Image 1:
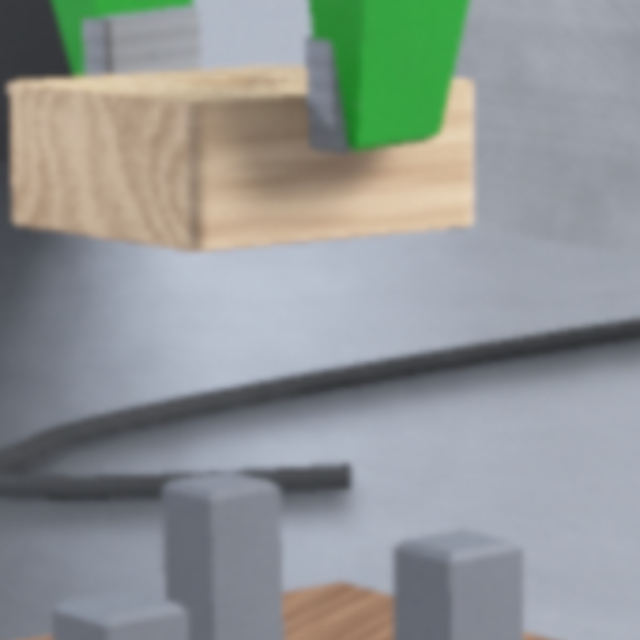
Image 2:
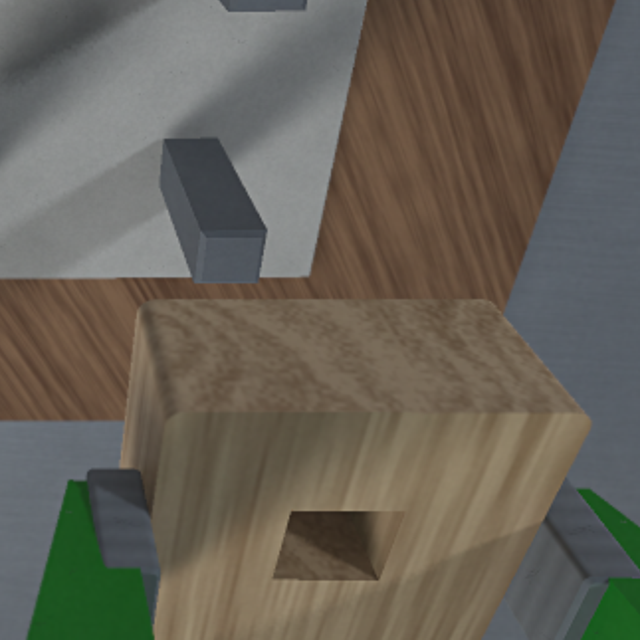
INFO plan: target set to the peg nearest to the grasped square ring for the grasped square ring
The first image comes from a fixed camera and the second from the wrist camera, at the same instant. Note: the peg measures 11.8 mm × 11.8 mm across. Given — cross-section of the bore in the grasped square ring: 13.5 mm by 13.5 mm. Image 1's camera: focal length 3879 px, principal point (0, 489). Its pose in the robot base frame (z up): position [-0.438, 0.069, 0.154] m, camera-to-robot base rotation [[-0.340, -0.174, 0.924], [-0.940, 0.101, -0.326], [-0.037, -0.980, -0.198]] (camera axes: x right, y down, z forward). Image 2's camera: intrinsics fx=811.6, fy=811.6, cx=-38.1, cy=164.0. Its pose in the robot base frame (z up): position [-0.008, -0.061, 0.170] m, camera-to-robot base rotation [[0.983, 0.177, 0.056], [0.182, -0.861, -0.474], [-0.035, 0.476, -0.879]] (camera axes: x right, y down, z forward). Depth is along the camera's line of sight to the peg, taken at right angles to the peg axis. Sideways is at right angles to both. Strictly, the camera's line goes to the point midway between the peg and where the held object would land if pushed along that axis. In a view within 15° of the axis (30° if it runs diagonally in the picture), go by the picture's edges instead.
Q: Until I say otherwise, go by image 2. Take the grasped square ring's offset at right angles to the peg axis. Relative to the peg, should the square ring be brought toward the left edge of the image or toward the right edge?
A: It should be brought toward the right edge.
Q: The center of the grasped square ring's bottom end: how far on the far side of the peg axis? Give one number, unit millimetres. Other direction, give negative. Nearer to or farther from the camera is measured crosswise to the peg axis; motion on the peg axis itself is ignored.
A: 3.0
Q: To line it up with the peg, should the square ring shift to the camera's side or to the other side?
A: the camera's side
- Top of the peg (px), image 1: (220, 481)
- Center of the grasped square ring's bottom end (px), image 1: (239, 224)
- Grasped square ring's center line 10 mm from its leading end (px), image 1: (238, 152)
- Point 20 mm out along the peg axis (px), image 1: (217, 339)
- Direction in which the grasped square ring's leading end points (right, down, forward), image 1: [0.02, 0.98, 0.18]
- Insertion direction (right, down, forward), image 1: [0.04, 0.98, 0.20]
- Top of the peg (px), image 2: (231, 260)
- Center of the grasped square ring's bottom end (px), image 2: (285, 424)
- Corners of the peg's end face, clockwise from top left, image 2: (207, 238), (262, 237), (255, 282), (201, 282)
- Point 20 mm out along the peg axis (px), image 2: (263, 333)
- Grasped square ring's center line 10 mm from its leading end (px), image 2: (309, 481)
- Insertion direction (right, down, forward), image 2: [0.04, -0.48, 0.88]
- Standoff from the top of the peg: 35.6 mm
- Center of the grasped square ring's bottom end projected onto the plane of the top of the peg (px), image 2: (224, 277)
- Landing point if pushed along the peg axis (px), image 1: (245, 478)
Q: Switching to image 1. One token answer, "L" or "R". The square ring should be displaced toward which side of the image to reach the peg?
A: L
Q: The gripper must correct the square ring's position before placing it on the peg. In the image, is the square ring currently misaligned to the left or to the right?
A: To the right
